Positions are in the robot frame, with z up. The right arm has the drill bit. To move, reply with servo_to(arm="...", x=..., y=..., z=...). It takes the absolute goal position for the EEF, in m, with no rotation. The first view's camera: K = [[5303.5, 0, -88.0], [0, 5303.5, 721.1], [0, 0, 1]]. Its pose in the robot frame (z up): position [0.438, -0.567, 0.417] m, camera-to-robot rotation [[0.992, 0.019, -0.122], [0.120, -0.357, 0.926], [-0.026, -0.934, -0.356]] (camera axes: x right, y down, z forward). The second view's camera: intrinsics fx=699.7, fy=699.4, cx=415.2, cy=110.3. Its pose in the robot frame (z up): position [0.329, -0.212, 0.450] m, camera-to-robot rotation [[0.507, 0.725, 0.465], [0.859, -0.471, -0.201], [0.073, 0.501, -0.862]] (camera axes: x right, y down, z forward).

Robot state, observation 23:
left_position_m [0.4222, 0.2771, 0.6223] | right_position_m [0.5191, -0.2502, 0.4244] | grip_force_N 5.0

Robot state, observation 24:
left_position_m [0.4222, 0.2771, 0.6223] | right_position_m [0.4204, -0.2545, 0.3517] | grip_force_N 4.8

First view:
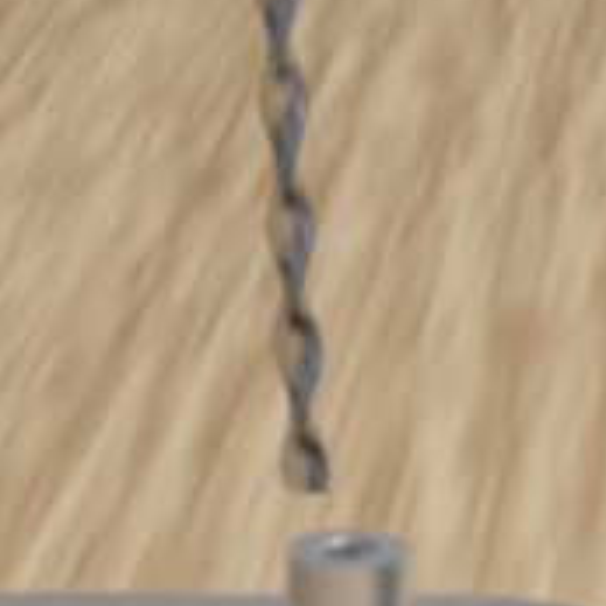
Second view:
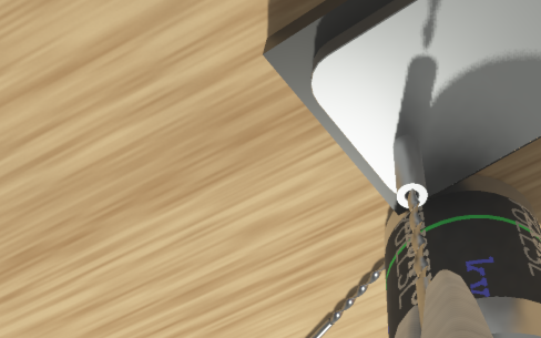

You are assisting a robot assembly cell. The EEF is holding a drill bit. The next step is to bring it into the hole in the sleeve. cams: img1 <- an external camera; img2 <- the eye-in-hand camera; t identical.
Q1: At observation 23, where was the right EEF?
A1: [0.5191, -0.2502, 0.4244]

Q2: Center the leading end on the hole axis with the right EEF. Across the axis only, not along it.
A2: servo_to(arm="right", x=0.4231, y=-0.2561, z=0.3517)
